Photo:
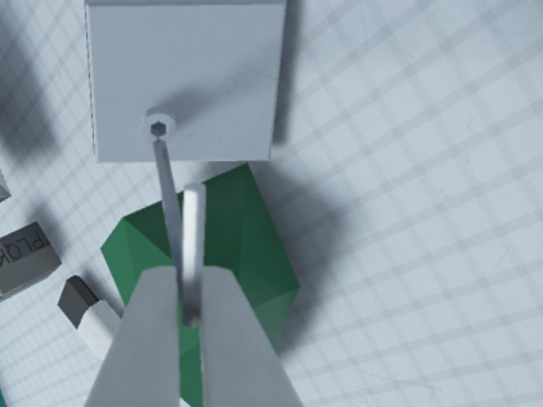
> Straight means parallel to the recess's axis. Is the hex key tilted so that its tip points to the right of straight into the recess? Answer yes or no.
no
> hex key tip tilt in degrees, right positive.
-3
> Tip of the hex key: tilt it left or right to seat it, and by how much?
Right by 3°
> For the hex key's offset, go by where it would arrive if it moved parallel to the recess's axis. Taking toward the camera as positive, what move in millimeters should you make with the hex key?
3.0 mm
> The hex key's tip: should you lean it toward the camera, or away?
toward
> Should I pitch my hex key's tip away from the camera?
No.
